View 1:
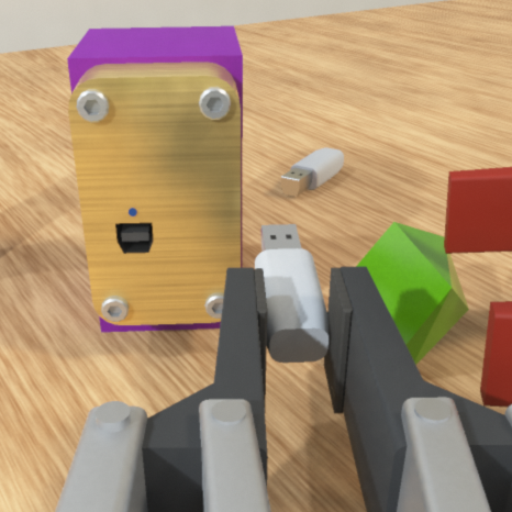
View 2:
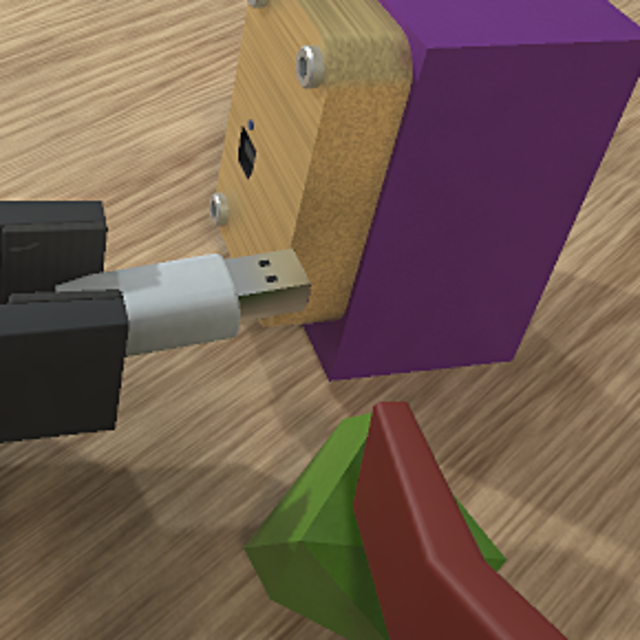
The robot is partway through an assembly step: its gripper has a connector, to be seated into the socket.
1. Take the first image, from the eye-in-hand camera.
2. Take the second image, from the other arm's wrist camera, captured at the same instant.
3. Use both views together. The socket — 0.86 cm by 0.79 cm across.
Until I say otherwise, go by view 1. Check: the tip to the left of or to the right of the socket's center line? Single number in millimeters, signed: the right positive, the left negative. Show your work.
Tip at (277, 237), socket at (135, 238)
Gap along the axis ≈ 1.5 mm
Pushed straight in, it lands at (277, 234)
Its miss has a component of 142.1 px to the right
Scale that way ≈ 4.23 px/mm
Offset = 142.1 / 4.23 = 33.6 mm
Answer: 33.6

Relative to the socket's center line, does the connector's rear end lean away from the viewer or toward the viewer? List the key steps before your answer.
If it were straight, the connector would be seen about 26° from end-on
It's seen about 33° from end-on
Its rear end leans 33 - 26 = 7° away from the viewer, so its tip points toward the viewer
Answer: away

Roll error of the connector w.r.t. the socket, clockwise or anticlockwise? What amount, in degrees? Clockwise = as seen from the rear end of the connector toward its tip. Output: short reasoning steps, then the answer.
Across its tip, its midline runs from (260, 238) to (294, 237)
Matched to the socket, that would run from (260, 238) to (294, 237)
So it's rolled about 0°
Answer: 0°
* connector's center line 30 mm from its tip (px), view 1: (293, 316)
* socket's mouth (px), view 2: (246, 154)
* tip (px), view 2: (300, 281)
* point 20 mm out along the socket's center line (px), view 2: (142, 160)
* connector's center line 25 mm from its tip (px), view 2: (148, 308)
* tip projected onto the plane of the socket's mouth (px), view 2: (309, 280)

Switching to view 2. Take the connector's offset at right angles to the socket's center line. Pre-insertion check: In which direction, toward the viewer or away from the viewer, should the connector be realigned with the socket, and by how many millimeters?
Away from the viewer, 25.0 mm

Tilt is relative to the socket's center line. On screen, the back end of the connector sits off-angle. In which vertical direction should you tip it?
Up

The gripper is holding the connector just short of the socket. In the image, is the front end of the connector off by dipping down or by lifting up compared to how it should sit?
up
